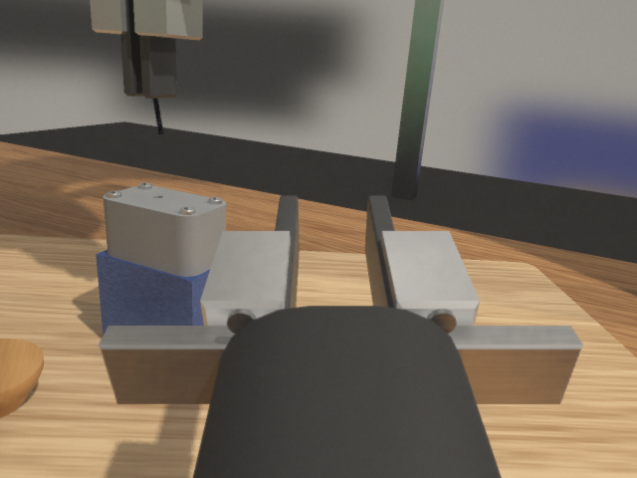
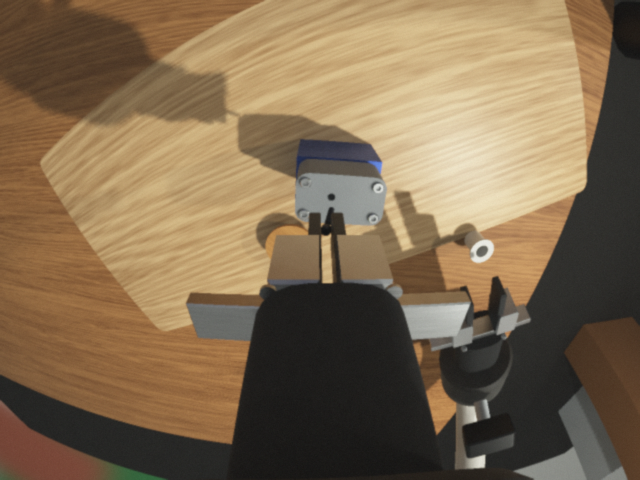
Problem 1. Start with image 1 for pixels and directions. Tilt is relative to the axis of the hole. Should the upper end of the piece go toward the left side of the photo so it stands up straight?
No
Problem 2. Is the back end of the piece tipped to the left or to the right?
left
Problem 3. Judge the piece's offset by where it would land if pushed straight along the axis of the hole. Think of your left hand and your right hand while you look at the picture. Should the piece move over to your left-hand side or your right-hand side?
It should move over to the left-hand side.
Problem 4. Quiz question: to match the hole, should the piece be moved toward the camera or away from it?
Toward it
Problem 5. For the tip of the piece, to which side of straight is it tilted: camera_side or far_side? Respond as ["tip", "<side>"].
["tip", "camera_side"]
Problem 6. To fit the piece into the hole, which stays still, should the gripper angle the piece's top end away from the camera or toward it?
Angle the top end 6 degrees toward the camera.
